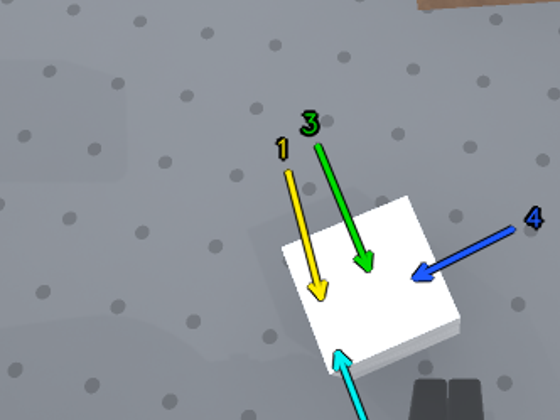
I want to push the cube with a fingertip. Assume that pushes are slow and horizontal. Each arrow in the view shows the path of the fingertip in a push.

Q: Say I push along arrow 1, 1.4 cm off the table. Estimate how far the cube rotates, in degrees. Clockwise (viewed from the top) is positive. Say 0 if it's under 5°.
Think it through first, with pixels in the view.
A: The push goes from (288, 172) to (321, 297).
In the view, it goes mostly down.
The center of mass is at (377, 293).
The push's line passes left of the center of mass.
Pushing down, left of the center of mass, turns it counterclockwise.
Answer: -61
